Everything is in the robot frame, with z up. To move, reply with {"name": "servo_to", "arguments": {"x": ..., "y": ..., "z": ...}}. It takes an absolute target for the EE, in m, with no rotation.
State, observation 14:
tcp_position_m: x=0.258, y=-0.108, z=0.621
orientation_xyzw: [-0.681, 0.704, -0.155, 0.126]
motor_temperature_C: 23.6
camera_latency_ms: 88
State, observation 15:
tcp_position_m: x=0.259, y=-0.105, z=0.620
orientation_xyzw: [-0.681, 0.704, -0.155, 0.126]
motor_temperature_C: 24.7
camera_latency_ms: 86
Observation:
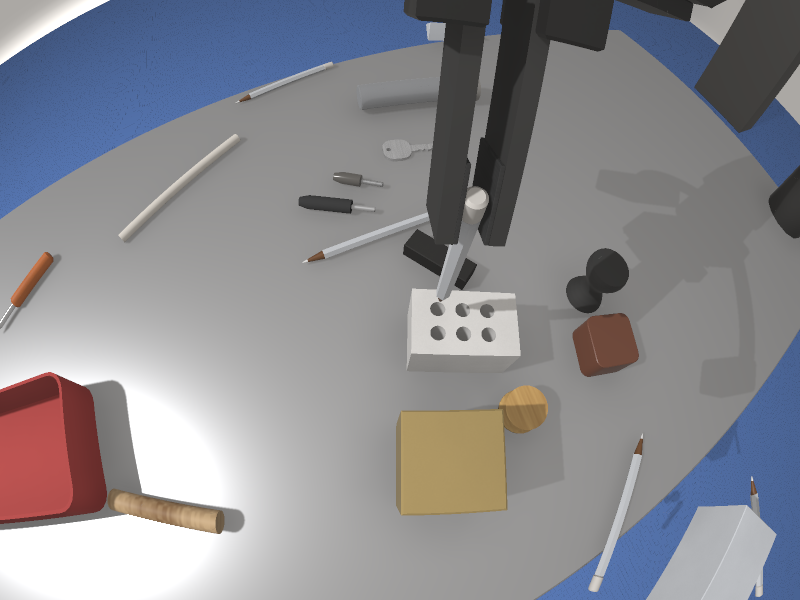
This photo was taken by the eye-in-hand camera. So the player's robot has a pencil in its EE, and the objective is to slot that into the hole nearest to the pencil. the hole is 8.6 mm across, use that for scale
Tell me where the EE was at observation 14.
x=0.258, y=-0.108, z=0.621
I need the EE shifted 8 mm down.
{"name": "servo_to", "arguments": {"x": 0.259, "y": -0.105, "z": 0.612}}
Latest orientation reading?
[-0.681, 0.704, -0.155, 0.126]
